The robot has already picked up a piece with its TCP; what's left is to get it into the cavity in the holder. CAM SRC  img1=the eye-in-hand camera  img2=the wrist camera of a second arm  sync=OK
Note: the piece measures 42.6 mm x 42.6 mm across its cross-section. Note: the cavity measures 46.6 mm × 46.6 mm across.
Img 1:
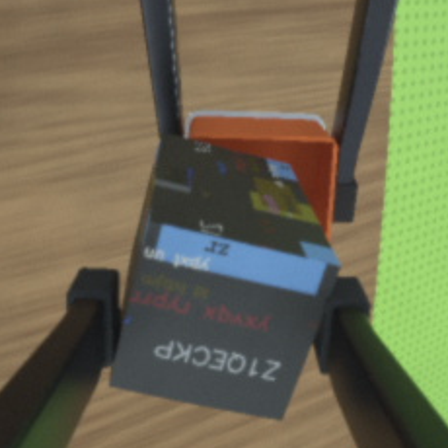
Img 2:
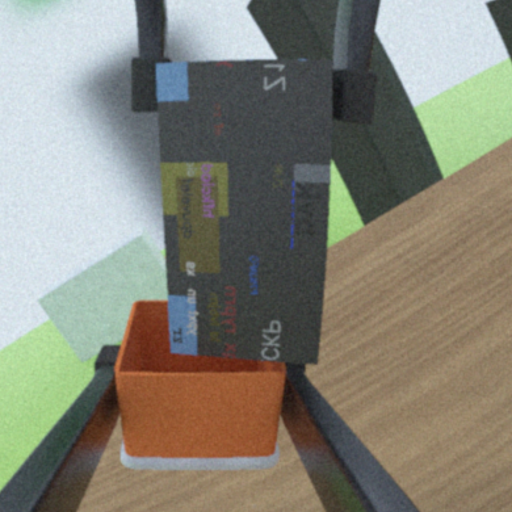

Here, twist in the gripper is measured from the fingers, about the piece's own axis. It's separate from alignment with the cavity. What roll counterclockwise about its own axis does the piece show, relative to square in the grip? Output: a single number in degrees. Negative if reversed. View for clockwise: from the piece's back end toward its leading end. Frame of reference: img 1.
-13.4
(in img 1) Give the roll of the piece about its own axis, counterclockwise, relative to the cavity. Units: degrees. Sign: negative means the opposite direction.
-13.3
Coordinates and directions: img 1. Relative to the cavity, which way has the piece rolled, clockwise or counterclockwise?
Clockwise
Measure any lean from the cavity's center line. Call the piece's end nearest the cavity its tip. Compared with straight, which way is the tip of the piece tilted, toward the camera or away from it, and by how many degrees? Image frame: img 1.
Toward the camera, 2.1°
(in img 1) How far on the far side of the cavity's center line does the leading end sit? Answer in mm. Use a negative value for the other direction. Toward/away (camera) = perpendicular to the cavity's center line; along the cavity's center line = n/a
-2.6
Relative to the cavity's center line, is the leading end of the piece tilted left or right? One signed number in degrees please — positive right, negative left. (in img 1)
-1.5
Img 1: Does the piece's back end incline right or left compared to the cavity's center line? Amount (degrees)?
Right, 1.5 degrees
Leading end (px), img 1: [208, 208]
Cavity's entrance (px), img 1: [259, 207]
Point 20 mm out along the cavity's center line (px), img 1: [264, 227]
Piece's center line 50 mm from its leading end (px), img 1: [215, 272]
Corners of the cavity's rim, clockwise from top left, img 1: [191, 137], [334, 141], [322, 273], [188, 270]
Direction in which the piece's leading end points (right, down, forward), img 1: [-0.04, -0.32, 0.95]
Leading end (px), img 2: [252, 326]
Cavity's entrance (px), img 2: [200, 332]
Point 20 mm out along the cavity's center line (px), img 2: [200, 275]
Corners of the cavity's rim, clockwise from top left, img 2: [136, 301], [262, 301], [282, 371], [118, 371]
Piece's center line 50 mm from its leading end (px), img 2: [253, 170]
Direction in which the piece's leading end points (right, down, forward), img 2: [0.03, 0.93, 0.38]
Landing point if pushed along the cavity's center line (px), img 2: [252, 332]
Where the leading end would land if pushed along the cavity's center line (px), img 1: [208, 206]
